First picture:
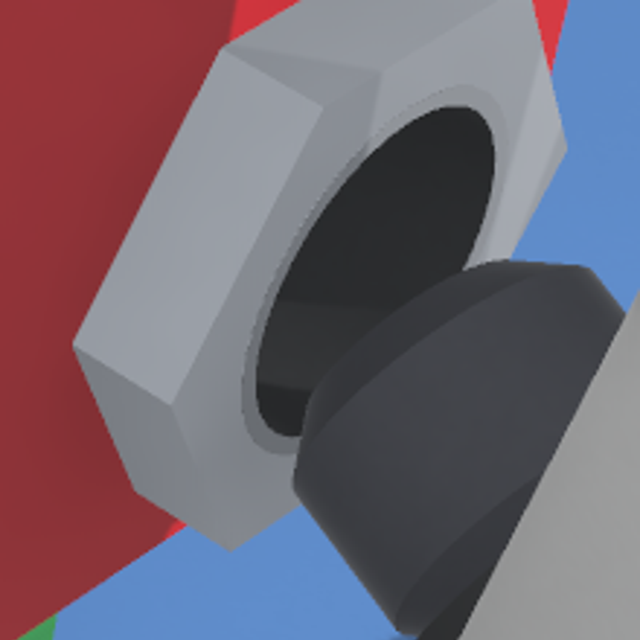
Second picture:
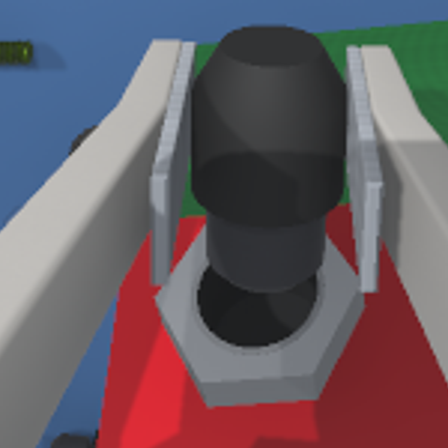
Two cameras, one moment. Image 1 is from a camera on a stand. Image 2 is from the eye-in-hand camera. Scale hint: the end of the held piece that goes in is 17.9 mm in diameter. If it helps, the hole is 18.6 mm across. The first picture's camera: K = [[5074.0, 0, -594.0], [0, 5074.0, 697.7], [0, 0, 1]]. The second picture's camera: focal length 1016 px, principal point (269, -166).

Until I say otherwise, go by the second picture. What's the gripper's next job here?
Swing the held piece's tail end 12 degrees left and 18 degrees towards the camera, pivoting on its leading end. Move the held piece 1.9 mm left and 0.9 mm towards the camera. Then slide it straight in.

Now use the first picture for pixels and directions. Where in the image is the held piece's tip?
(412, 342)

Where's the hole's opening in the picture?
(376, 273)

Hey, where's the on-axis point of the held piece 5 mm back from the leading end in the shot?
(471, 420)

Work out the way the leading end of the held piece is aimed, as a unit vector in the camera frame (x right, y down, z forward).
[-0.52, -0.79, 0.32]

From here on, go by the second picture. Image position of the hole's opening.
(257, 289)

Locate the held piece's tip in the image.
(264, 266)

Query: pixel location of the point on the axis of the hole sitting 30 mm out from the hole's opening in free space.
(227, 156)

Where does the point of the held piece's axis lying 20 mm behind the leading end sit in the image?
(268, 145)

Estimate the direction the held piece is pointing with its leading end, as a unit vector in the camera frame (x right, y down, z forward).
[-0.03, 0.98, 0.21]

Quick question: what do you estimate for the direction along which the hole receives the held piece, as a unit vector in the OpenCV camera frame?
[0.13, 0.84, 0.52]

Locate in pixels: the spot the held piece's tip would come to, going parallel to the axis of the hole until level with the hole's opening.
(268, 281)

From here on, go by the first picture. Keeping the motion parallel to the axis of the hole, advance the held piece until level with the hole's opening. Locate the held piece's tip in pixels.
(351, 305)
